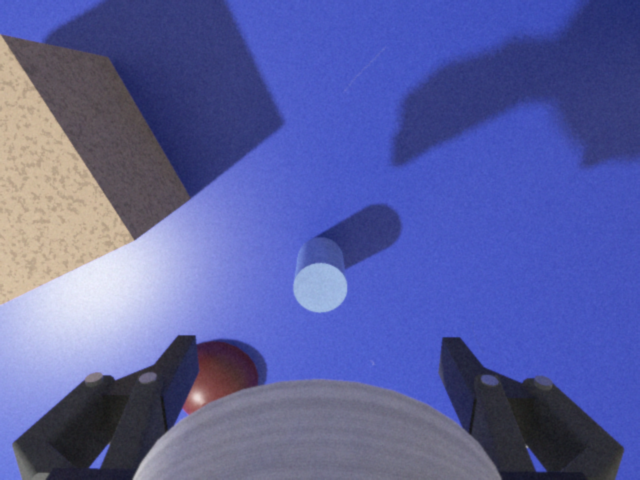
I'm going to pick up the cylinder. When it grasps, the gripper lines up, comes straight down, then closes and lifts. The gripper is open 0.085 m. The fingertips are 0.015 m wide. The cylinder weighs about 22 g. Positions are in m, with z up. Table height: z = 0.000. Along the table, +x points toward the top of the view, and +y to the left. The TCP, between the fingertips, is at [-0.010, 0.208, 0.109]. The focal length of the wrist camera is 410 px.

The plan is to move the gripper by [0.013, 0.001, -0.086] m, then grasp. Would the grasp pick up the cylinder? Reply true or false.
false

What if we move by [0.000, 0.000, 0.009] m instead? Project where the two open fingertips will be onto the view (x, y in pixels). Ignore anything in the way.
[190, 368] and [447, 370]

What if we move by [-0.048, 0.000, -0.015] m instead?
[218, 429] and [419, 431]

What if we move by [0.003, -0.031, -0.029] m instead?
[290, 307] and [495, 308]

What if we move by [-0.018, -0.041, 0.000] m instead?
[313, 397] and [546, 399]

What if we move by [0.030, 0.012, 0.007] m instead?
[142, 283] and [416, 285]

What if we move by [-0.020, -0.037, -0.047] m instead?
[307, 333] and [486, 334]

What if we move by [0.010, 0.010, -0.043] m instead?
[201, 276] and [392, 278]

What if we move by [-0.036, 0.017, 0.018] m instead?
[143, 476] and [395, 478]
